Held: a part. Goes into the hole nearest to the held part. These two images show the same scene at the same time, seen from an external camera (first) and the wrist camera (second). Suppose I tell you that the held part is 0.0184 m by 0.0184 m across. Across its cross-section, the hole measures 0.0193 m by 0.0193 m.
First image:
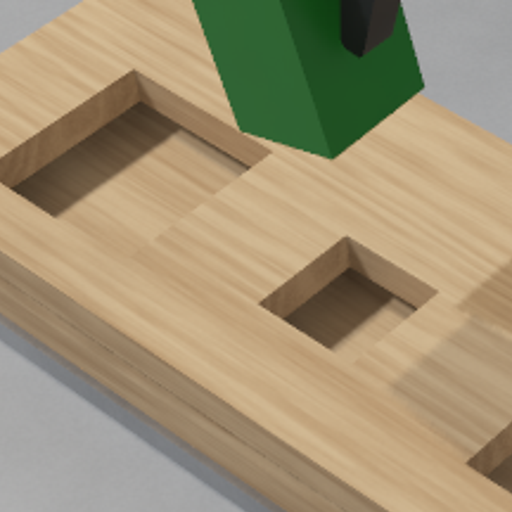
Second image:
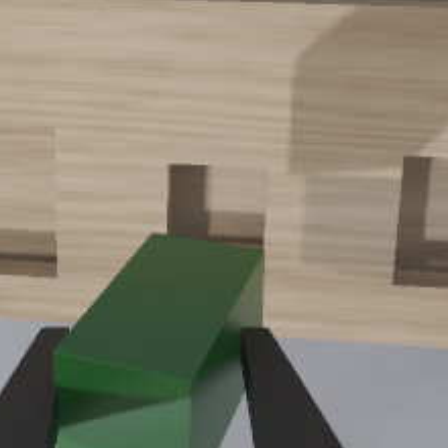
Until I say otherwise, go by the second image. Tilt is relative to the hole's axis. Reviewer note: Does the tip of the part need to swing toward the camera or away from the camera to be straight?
The tip needs to swing 2° away from the camera.
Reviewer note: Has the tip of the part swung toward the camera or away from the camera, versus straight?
The tip has swung 2° toward the camera.
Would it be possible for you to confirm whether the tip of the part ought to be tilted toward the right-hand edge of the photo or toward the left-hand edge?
It ought to be tilted toward the left-hand edge.
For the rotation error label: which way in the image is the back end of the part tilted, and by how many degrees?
Left, 14°
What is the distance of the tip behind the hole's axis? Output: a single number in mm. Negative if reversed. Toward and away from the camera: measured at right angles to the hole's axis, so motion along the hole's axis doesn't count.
-1
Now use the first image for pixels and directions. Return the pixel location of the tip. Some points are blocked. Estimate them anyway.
[332, 110]
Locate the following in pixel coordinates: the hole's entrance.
[348, 297]
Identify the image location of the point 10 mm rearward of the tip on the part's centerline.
[311, 45]
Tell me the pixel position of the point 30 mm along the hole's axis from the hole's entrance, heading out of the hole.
[330, 140]
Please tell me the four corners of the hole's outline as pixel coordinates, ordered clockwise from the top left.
[257, 303], [346, 235], [439, 291], [351, 363]
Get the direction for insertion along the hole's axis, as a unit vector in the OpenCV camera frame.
[0.01, 0.61, 0.79]
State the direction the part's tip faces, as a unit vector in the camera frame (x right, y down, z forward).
[0.21, 0.70, 0.68]
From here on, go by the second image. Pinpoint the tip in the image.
[207, 292]
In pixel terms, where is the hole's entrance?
[216, 211]
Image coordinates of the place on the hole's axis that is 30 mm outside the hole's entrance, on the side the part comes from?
[208, 284]
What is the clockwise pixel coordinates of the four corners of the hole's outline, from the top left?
[168, 163], [268, 168], [263, 259], [166, 254]
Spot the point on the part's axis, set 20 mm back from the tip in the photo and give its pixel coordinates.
[165, 359]
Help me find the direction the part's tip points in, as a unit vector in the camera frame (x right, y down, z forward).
[0.35, -0.27, 0.90]
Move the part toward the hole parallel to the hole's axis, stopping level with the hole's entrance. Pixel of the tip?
[216, 207]
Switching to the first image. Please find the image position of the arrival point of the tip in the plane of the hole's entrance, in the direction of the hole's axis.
[353, 294]
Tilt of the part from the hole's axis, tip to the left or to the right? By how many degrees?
right, 10°
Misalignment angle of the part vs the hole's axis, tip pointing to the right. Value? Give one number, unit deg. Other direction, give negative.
10
